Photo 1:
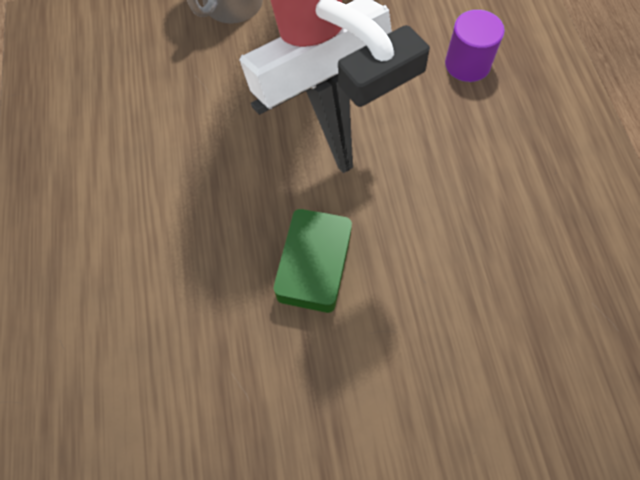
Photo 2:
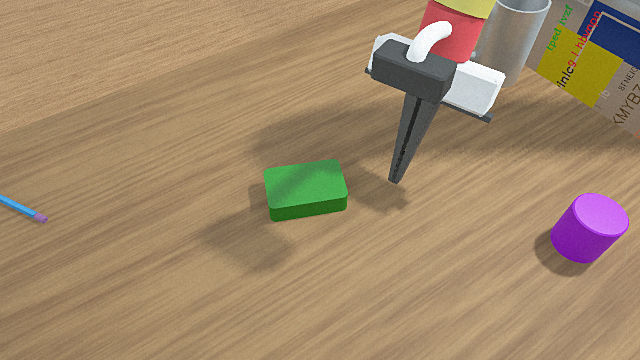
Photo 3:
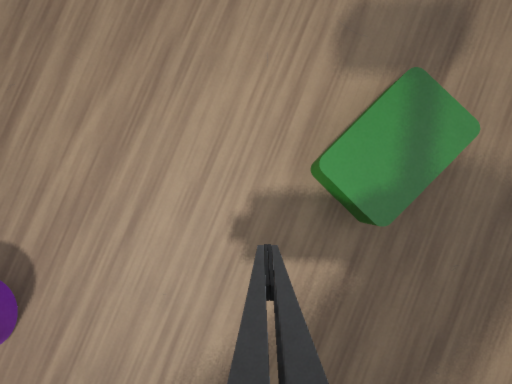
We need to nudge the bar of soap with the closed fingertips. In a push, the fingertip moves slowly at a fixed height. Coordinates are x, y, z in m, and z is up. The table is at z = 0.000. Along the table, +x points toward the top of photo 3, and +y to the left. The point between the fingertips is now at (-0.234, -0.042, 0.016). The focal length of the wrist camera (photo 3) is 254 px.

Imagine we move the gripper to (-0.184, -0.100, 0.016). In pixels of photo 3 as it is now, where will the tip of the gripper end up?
(362, 169)

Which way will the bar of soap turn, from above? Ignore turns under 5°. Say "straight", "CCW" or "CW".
straight

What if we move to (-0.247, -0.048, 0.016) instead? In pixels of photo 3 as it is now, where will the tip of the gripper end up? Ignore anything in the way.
(277, 273)
